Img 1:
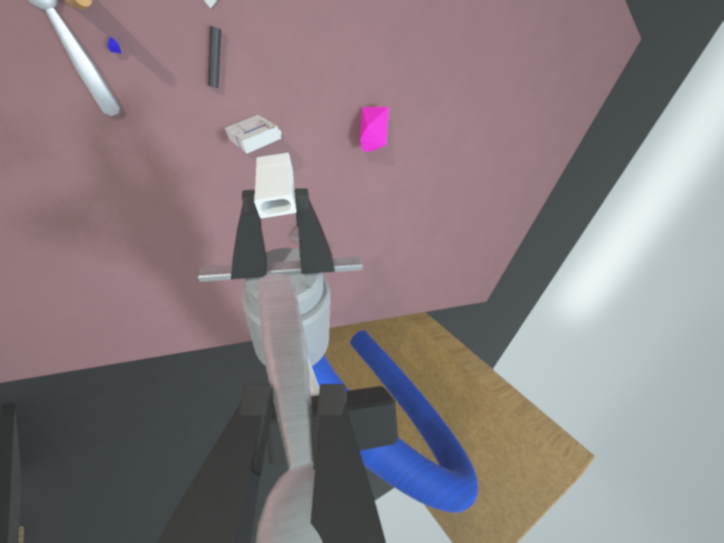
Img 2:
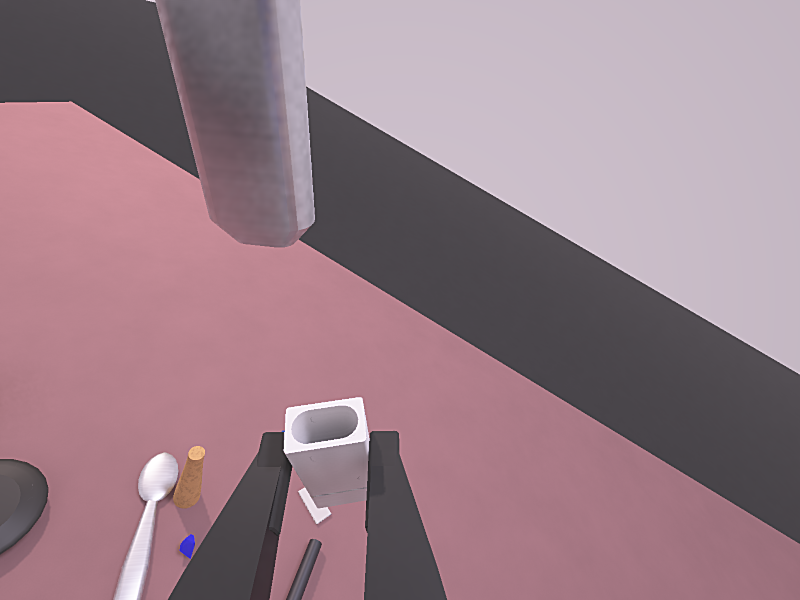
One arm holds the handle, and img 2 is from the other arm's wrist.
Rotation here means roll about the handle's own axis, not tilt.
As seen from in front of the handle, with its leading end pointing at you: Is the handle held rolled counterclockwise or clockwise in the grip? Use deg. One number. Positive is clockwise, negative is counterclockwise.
-8

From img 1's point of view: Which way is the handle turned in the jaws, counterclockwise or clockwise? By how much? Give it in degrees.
Clockwise, 8°

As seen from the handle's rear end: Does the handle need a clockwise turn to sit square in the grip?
No

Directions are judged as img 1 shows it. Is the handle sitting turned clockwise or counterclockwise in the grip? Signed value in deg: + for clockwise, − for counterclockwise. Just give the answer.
8
